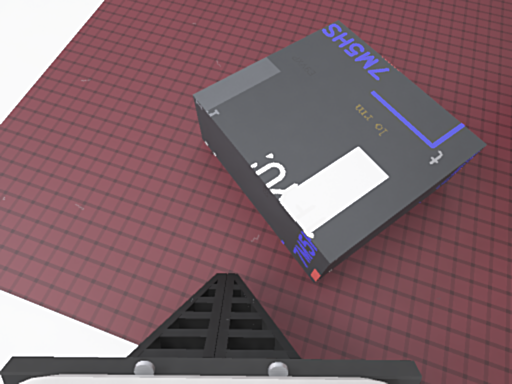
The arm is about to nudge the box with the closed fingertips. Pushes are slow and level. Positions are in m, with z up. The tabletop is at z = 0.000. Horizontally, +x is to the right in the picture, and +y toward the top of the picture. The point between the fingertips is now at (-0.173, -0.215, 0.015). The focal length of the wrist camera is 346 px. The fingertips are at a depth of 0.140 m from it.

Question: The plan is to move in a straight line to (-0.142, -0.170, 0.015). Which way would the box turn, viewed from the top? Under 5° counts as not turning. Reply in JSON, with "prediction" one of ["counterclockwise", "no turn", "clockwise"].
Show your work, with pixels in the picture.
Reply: The push goes from (227, 284) to (298, 185).
In the picture, it goes mostly up.
The center of mass is at (327, 141).
The push's line passes through the center of mass.
Pushing up, through the center of mass, slides it with almost no turn.
Answer: {"prediction": "no turn"}

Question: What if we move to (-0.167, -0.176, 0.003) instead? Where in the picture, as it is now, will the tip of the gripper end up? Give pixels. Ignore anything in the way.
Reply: (244, 207)

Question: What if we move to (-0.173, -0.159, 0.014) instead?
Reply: (231, 165)
